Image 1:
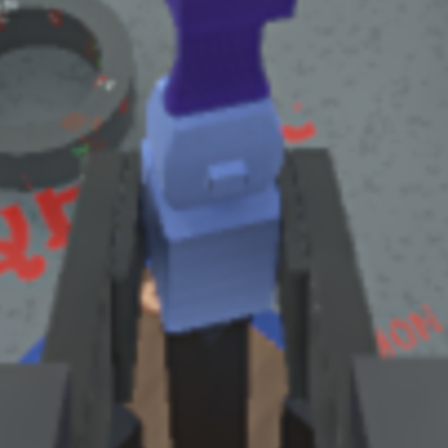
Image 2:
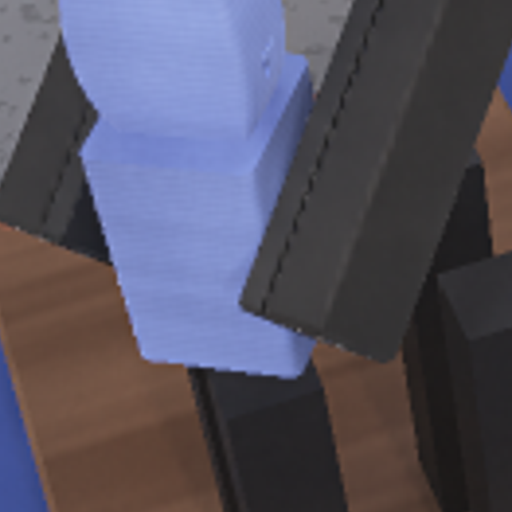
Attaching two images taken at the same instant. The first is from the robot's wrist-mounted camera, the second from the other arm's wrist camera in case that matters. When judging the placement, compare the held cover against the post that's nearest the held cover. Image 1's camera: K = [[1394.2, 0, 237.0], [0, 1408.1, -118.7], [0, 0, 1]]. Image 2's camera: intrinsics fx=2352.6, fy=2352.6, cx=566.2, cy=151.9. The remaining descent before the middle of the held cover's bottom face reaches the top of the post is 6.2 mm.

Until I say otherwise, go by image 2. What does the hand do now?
Turn the held cover 35° counterclockwise, as seen from its top. Then guide it straight on.
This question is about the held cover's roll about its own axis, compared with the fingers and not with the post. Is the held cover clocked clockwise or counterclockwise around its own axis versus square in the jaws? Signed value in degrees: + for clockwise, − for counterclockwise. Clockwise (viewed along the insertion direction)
-14
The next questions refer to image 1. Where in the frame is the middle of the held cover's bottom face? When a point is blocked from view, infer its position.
(206, 272)
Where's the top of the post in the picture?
(206, 301)
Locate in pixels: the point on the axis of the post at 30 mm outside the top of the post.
(204, 146)
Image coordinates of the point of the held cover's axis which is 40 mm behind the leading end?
(219, 44)
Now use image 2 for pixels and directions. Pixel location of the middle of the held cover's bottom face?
(247, 309)
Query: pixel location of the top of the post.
(261, 368)
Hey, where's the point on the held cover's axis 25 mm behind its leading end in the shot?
(176, 33)
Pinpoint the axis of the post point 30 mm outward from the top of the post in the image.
(190, 53)
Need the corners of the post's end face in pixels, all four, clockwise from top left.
(199, 350), (295, 319), (324, 388), (225, 420)
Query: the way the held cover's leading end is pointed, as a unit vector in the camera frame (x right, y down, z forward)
[0.09, 0.74, 0.66]
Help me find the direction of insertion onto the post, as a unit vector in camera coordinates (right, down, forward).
[0.06, 0.73, 0.68]
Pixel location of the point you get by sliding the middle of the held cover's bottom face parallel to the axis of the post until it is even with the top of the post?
(261, 368)
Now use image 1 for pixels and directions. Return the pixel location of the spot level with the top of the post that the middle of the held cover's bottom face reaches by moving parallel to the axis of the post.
(207, 301)
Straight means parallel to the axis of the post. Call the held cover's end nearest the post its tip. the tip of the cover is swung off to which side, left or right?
left
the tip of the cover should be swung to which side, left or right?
right
